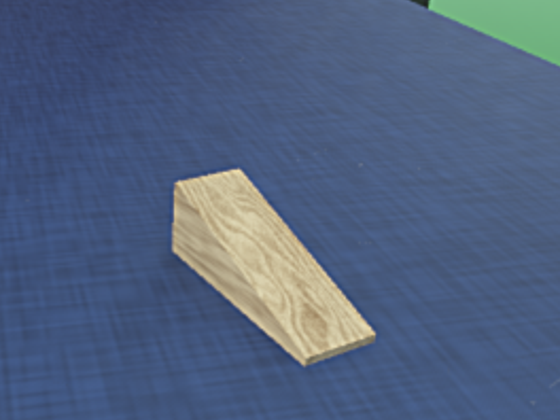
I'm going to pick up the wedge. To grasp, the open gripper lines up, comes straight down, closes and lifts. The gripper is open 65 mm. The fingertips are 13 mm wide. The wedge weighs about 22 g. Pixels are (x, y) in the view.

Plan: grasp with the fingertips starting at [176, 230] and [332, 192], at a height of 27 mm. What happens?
The fingers miss it, and close on air.
